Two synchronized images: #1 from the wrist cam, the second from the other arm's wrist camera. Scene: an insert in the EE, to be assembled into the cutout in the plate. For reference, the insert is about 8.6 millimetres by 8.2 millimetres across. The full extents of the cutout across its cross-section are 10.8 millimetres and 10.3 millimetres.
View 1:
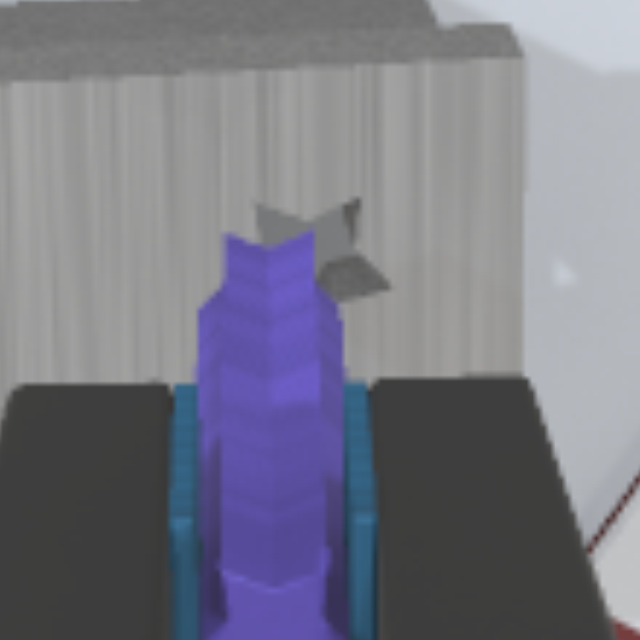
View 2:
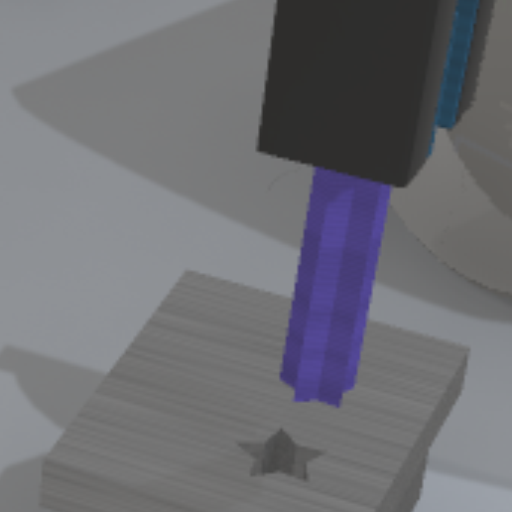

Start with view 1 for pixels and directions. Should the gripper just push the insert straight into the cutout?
Not yet. Tilt the insert's back end 6° right, pivoting on its tip. Move the insert 2.6 mm right and 3.0 mm farther from the camera. Then slide it straight in.
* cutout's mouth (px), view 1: (308, 267)
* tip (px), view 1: (269, 286)
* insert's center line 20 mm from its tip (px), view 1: (271, 427)
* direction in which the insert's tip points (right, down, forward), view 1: [-0.03, -0.36, 0.93]
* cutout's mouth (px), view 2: (280, 455)
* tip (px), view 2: (316, 390)
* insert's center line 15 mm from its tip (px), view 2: (337, 273)
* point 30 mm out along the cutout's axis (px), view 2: (312, 232)
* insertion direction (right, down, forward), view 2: [-0.03, 0.75, 0.66]
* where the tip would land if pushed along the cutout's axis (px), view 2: (308, 446)
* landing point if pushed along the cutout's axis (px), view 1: (255, 237)
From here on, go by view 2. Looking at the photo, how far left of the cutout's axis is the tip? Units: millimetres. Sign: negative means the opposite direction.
-3.0
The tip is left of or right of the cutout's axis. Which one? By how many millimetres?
3.0 mm right
